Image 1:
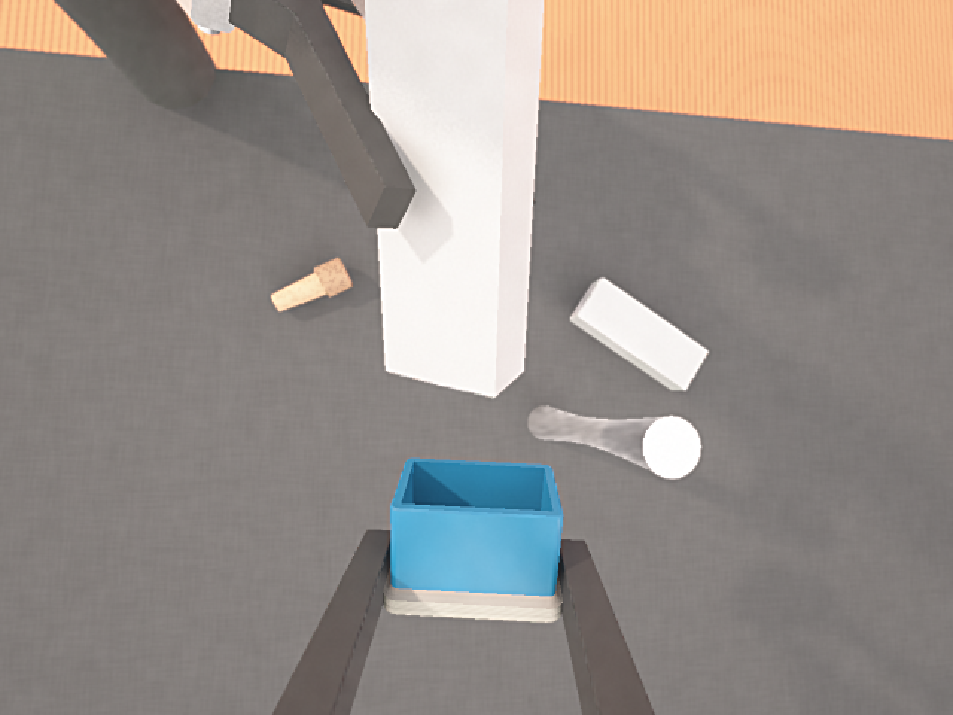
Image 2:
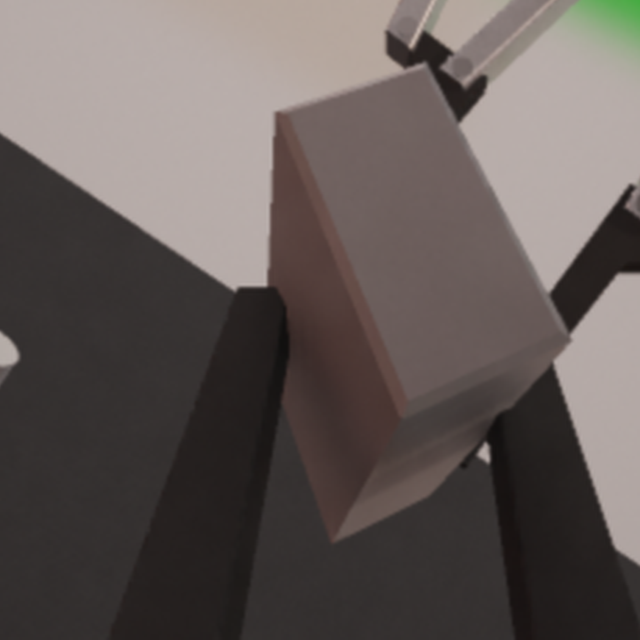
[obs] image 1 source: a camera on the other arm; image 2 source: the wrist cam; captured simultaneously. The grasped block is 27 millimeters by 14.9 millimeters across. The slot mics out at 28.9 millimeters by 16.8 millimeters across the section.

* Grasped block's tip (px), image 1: (454, 374)
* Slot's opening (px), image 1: (477, 484)
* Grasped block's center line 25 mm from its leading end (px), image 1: (454, 263)
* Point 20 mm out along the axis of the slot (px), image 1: (482, 392)
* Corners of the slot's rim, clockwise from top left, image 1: (413, 461), (544, 467), (553, 511), (400, 503)
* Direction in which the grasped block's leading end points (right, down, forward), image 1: [-0.01, 0.93, 0.37]
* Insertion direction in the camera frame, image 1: [-0.04, 0.96, 0.28]
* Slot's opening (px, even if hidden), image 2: (375, 339)
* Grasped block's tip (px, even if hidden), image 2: (343, 422)
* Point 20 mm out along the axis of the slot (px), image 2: (379, 309)
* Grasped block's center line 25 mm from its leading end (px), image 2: (359, 377)
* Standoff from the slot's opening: 18.4 mm
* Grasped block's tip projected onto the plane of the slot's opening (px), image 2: (343, 440)
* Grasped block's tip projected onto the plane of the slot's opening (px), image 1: (452, 449)
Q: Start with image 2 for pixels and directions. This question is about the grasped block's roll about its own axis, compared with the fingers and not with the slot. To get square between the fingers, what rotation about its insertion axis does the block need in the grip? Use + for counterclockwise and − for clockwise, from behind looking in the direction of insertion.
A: -25°
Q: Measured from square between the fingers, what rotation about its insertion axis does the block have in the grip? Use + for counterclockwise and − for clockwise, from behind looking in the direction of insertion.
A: 25°
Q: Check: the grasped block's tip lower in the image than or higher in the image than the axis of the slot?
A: Lower
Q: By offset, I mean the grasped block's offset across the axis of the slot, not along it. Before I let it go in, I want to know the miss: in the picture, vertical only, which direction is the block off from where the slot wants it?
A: Down
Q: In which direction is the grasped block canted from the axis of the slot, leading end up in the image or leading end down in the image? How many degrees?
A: 3° down
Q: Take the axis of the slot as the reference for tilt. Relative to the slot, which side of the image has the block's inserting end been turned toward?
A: Left
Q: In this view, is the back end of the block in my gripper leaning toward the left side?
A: No
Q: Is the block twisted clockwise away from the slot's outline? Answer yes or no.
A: Yes
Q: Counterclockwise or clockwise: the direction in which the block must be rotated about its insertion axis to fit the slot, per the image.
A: counterclockwise
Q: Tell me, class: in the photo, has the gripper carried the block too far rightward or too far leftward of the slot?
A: It has carried it too far leftward.
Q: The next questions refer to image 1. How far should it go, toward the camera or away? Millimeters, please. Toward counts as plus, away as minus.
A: +15.4 mm
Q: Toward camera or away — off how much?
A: 15.4 mm away from the camera.
